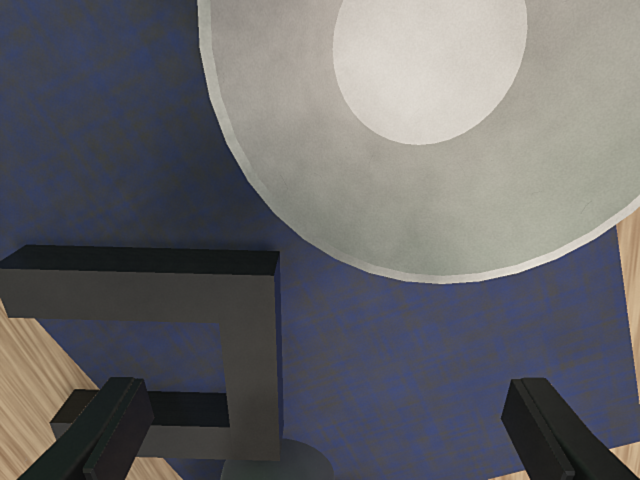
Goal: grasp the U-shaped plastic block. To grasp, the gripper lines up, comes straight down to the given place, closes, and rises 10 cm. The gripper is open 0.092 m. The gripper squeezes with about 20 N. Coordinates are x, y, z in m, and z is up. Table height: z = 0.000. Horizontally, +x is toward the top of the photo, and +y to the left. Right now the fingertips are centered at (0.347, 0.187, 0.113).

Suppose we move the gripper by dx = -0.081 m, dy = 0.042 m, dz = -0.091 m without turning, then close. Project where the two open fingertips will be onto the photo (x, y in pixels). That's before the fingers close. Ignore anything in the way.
(167, 374) and (331, 374)

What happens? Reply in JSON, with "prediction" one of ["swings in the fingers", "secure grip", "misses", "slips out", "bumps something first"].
{"prediction": "secure grip"}
